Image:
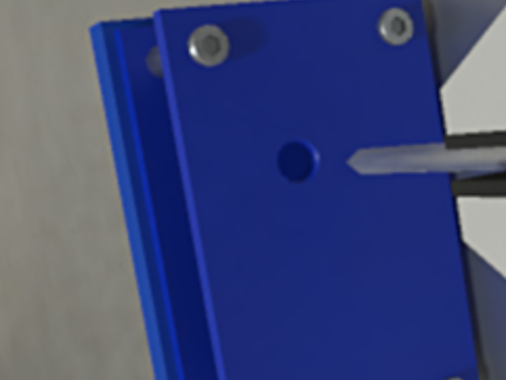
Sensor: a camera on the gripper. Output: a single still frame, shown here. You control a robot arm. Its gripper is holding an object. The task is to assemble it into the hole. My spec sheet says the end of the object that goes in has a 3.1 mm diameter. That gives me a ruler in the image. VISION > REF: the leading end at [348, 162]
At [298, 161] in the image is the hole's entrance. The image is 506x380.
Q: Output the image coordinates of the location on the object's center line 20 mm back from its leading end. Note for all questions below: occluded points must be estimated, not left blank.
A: [422, 158]
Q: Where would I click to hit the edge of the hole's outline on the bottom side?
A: [299, 180]
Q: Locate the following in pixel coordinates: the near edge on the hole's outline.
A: [279, 162]
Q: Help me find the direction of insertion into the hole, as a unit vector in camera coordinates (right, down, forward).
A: [-0.55, -0.02, 0.83]
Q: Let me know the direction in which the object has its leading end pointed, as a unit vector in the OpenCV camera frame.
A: [-0.55, -0.02, 0.83]
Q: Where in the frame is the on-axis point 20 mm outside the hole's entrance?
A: [357, 158]
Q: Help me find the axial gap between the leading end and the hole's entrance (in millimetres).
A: 18 mm
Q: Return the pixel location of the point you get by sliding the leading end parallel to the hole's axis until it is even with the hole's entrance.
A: [294, 164]
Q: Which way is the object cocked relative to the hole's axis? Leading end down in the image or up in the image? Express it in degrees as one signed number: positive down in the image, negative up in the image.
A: 0
